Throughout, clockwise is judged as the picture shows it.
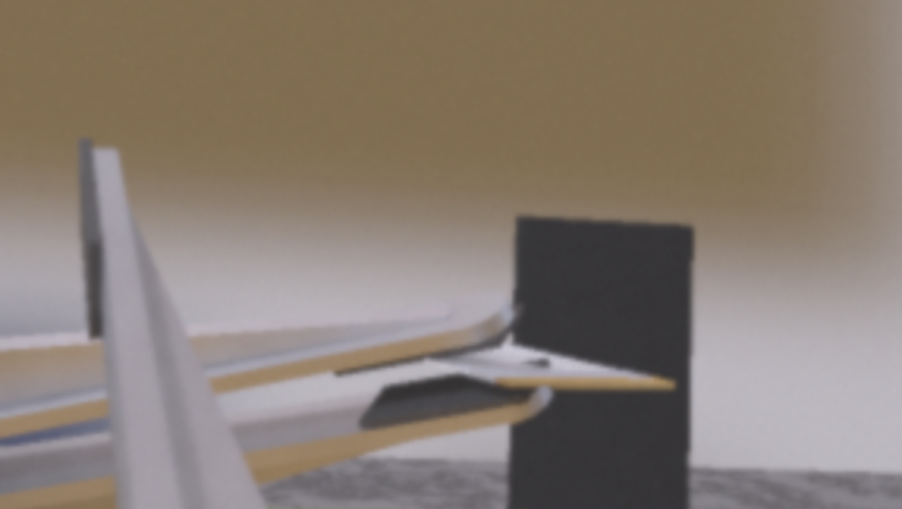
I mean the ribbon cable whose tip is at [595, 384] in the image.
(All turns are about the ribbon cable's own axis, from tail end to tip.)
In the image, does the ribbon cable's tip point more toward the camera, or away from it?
toward
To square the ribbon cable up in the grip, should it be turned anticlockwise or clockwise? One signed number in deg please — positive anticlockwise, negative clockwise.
32
